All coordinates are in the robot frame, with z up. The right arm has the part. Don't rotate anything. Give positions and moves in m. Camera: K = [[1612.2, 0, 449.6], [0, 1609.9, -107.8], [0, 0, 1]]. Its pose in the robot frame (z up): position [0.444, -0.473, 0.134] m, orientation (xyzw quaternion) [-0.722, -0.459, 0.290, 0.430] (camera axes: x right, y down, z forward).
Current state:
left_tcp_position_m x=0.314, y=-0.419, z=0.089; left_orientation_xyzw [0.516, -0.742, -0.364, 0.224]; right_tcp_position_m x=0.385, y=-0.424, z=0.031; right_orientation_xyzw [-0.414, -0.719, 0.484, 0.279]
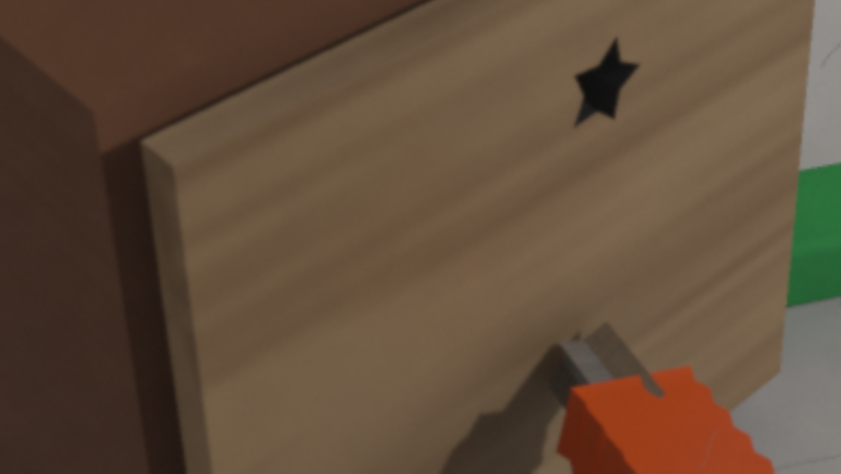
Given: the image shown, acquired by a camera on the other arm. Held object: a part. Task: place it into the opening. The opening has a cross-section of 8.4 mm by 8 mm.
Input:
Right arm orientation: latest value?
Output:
[-0.414, -0.719, 0.484, 0.279]
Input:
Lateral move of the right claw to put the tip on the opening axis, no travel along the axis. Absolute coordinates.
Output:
x=0.384, y=-0.421, z=0.058
